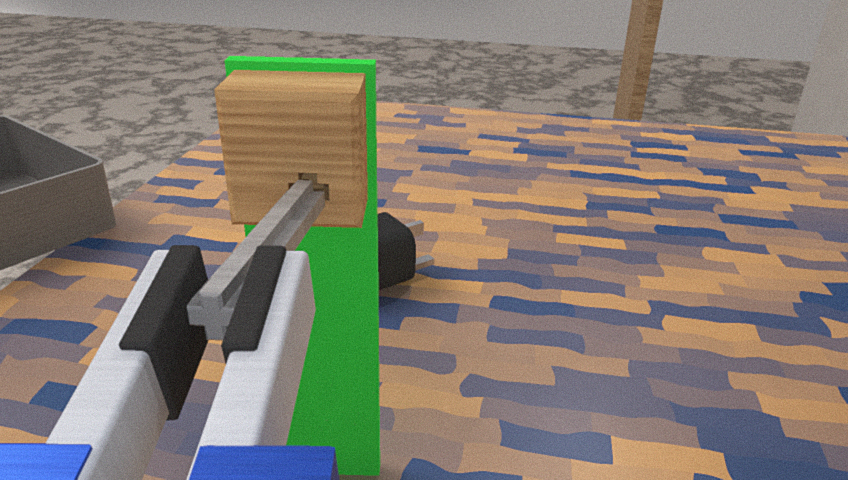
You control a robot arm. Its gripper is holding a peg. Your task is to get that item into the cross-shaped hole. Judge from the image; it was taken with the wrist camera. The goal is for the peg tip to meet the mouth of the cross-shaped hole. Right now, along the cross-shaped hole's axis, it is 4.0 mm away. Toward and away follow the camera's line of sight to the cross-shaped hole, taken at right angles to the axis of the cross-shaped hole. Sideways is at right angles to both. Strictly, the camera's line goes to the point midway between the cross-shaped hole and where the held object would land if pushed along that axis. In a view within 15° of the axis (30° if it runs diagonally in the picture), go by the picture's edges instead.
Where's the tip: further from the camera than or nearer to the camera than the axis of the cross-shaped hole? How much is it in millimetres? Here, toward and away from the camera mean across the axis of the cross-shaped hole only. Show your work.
Tip at (306, 197), cross-shaped hole at (308, 191)
Gap along the axis ≈ 4.0 mm
Pushed straight in, it lands at (309, 191)
Its miss has a component of 0.8 px nearer to the camera
Scale that way ≈ 3.25 px/mm
Offset = 0.8 / 3.25 = 0.2 mm
So: Nearer, 0.2 mm

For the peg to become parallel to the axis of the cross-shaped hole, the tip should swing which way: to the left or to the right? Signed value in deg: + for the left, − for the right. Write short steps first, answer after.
Tip at (306, 197)
50 mm back along its center line: (241, 281)
If it were straight, that would be at (265, 300)
The difference has a component of 29.9 px to the left
At about 5.03 px/mm, that's 29.9 / 5.03 = 5.9 mm
Its tail end leans asin(5.9 / 50) = 7° that way, so its tip points to the right
So: 7

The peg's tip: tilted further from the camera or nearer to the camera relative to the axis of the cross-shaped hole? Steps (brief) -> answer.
Tip at (306, 197)
50 mm back along its center line: (241, 281)
If it were straight, that would be at (265, 300)
The difference has a component of 8.3 px nearer to the camera
At about 4.04 px/mm, that's 8.3 / 4.04 = 2.1 mm
Its tail end leans asin(2.1 / 50) = 2° that way, so its tip points further from the camera
So: Further

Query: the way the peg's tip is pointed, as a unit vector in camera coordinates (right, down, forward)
[0.11, -0.40, 0.91]
